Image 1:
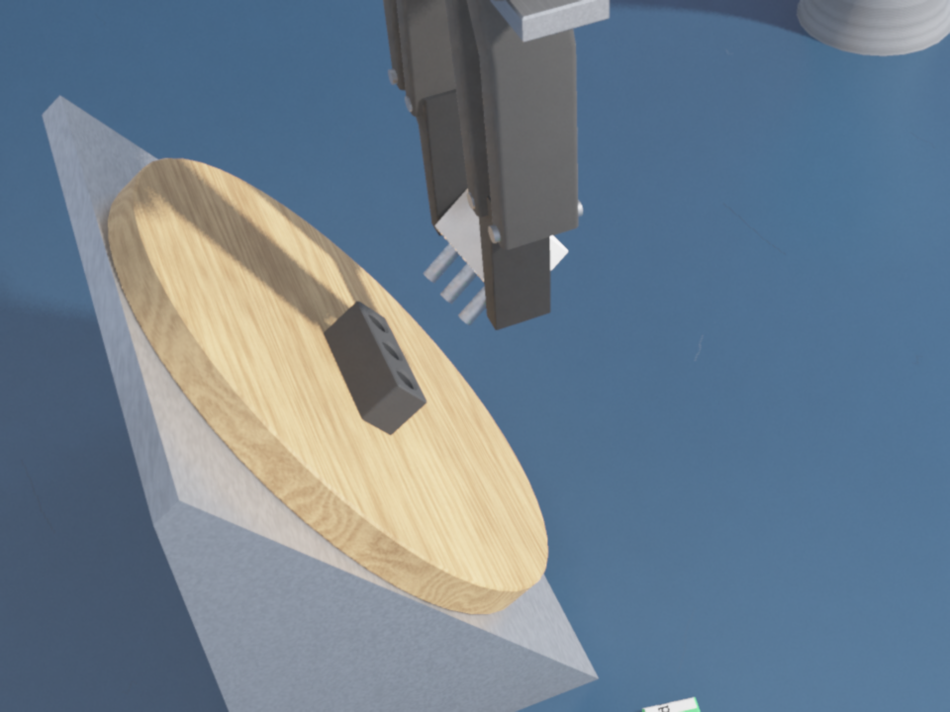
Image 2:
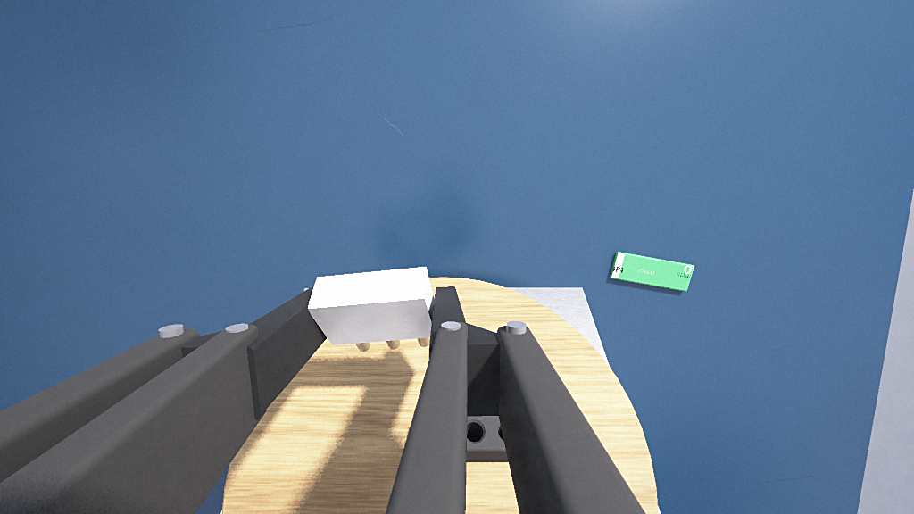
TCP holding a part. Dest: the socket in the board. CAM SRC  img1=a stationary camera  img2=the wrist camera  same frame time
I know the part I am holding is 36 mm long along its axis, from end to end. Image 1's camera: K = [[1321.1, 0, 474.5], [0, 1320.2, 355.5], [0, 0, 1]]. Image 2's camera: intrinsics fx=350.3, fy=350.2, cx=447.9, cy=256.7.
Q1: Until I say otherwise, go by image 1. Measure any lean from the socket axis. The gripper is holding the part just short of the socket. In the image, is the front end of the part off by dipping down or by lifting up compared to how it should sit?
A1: down
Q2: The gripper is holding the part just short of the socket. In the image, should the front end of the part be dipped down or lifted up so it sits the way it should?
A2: up
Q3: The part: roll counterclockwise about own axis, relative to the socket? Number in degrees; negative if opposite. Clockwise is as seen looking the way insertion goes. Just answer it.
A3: +1
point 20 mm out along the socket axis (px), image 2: (477, 408)
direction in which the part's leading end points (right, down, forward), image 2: [0.13, 0.69, 0.71]
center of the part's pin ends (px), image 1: (446, 298)
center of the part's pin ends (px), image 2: (394, 344)
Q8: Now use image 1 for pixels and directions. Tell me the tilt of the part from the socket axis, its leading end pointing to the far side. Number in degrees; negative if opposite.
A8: -5
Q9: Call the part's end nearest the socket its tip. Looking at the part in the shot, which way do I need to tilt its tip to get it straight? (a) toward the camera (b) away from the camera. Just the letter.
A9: b
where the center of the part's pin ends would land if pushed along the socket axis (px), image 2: (397, 358)
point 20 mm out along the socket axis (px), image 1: (444, 301)
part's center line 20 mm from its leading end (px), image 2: (380, 314)
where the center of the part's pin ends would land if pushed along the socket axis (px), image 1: (419, 323)
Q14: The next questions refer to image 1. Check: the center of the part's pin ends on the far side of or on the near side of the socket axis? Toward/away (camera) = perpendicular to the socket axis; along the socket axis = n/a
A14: far side
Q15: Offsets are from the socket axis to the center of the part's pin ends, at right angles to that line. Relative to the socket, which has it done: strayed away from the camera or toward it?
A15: away
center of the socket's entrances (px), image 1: (392, 349)
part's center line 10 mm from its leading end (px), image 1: (468, 274)
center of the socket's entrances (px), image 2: (474, 431)
